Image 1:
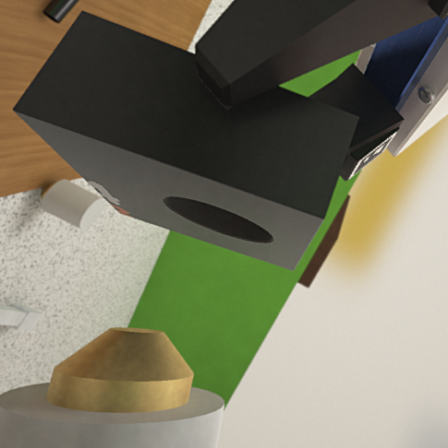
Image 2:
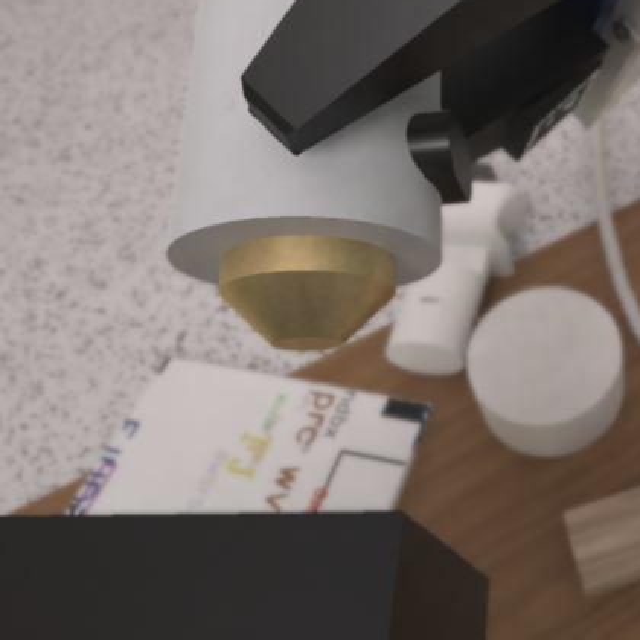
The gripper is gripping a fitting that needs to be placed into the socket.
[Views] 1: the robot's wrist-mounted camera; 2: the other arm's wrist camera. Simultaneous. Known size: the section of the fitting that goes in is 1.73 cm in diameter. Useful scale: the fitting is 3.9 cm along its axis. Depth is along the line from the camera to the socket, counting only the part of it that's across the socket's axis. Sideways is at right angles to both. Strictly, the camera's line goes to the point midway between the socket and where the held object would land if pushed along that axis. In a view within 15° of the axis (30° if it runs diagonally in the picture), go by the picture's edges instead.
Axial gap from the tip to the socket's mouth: 19 mm
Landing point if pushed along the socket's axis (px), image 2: [262, 553]
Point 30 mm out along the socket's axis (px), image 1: [136, 412]
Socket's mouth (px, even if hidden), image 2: [185, 548]
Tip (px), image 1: [137, 330]
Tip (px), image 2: [308, 344]
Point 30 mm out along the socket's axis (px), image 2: [269, 238]
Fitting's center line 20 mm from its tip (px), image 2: [317, 166]

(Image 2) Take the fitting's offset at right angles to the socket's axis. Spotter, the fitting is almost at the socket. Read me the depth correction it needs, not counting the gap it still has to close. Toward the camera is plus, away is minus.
+1 mm
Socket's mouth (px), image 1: [219, 221]
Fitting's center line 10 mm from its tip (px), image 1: [119, 407]

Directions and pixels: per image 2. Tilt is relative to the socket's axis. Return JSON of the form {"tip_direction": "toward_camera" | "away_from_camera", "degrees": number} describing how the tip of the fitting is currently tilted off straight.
{"tip_direction": "away_from_camera", "degrees": 8}

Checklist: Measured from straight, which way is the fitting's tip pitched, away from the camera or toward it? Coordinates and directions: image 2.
The tip is pitched 8° away from the camera.

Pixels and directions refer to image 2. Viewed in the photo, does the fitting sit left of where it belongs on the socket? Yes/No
No

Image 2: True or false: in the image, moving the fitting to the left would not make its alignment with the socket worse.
True
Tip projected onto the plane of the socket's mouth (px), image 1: [195, 206]

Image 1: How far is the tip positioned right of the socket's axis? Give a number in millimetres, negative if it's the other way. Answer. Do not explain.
-4

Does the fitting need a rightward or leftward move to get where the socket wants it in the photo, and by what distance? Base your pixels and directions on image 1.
Rightward, 4 mm
